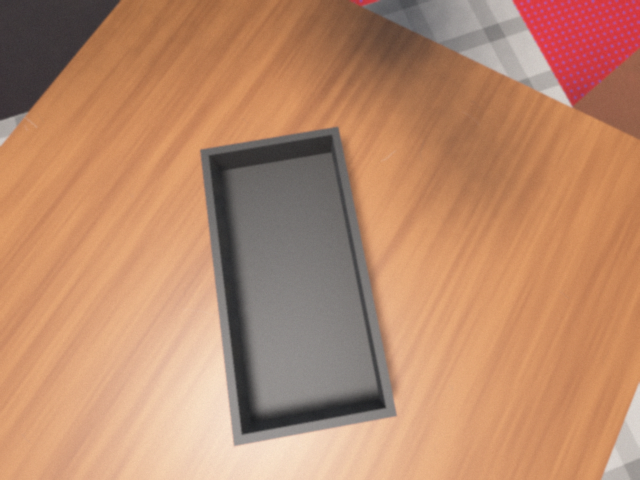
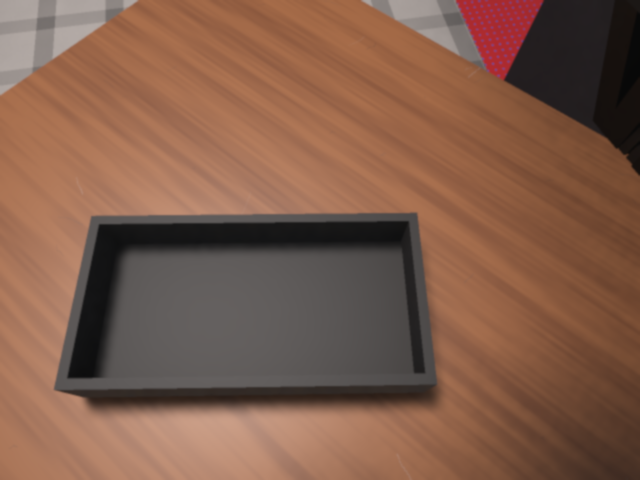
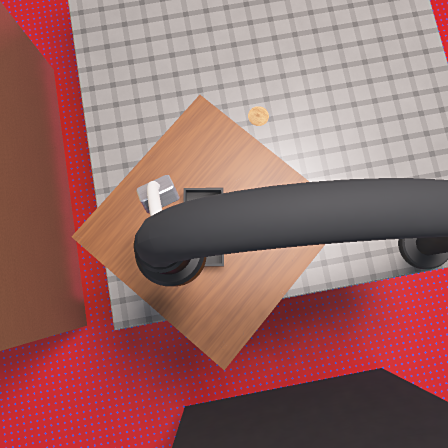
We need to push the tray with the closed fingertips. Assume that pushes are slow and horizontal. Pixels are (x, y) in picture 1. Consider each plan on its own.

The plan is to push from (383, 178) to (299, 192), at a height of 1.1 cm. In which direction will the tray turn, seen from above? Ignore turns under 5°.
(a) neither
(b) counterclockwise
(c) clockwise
b

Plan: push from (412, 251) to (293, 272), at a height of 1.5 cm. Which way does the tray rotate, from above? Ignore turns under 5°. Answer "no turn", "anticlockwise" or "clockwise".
no turn

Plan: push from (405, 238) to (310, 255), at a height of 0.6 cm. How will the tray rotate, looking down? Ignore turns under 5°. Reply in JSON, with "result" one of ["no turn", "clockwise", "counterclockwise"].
{"result": "counterclockwise"}
